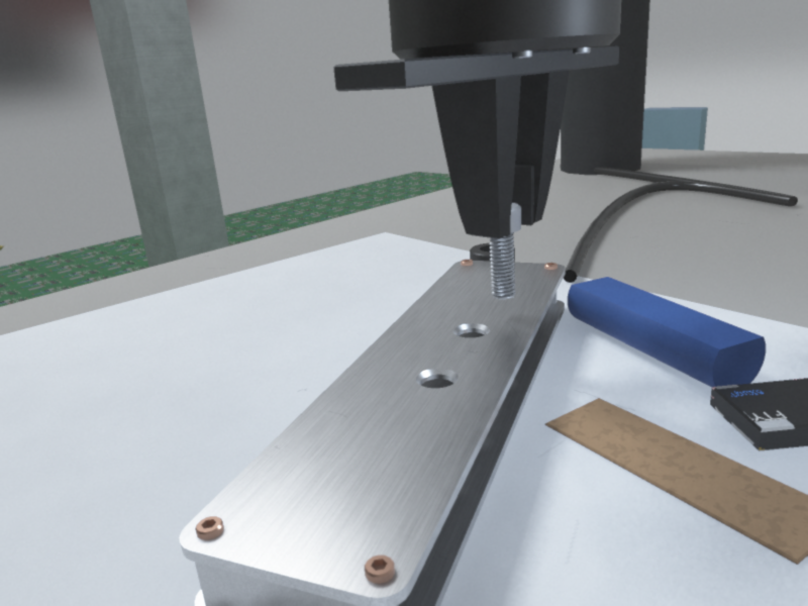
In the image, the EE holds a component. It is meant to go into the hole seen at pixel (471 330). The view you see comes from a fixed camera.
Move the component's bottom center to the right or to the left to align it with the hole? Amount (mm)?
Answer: Left, 10.6 mm

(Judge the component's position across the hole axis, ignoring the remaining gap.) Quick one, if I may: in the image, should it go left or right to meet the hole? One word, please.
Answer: left

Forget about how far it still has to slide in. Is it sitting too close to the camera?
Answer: No

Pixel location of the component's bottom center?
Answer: [503, 295]

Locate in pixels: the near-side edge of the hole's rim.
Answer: [471, 336]

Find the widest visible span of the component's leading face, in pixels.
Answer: 23 px

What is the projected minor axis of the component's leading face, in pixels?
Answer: 8 px

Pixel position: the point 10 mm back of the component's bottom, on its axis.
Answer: [502, 266]

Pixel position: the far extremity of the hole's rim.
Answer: [471, 325]

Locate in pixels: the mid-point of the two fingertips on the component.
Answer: [504, 228]

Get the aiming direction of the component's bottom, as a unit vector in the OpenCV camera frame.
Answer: [0.08, 0.94, 0.34]

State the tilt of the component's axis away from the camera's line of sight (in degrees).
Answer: 70°

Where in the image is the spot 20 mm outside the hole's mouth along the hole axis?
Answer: [469, 270]

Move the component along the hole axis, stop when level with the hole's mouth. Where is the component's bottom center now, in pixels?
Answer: [504, 316]

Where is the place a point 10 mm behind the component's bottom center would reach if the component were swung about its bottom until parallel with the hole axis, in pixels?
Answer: [503, 266]

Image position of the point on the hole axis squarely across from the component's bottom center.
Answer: [470, 309]
